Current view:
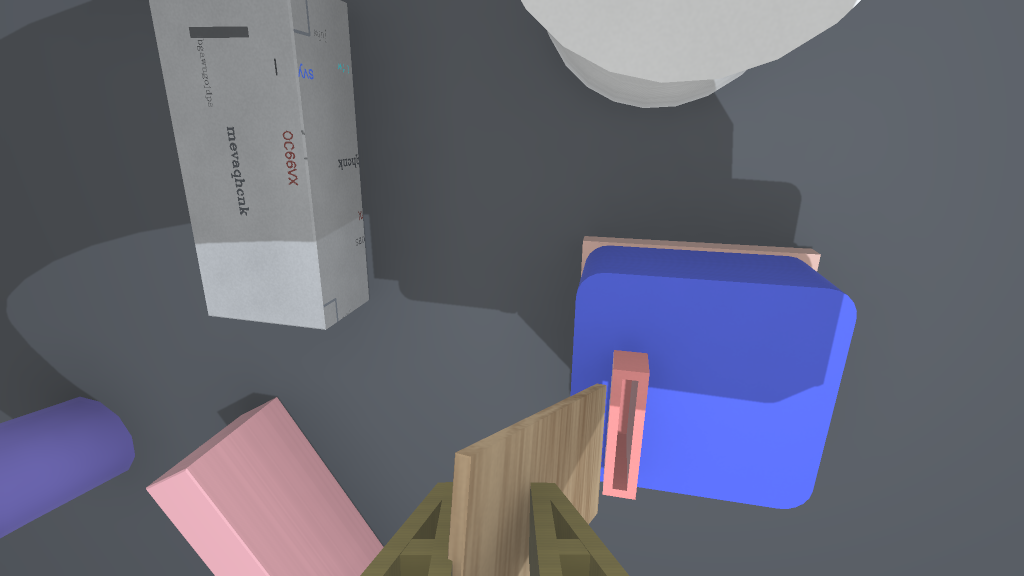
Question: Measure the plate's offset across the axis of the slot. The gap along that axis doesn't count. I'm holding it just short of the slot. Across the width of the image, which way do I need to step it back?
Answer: To the right.

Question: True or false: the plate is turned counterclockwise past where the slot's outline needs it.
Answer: True

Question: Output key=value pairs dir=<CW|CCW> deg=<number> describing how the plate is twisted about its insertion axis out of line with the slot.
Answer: dir=CCW deg=3

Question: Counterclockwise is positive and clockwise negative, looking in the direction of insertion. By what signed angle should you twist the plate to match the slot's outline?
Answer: -3°

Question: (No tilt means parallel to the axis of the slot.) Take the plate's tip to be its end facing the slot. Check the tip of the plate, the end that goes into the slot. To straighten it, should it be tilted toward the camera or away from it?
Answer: Toward the camera

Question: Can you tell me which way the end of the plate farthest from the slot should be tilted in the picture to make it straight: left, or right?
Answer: Right
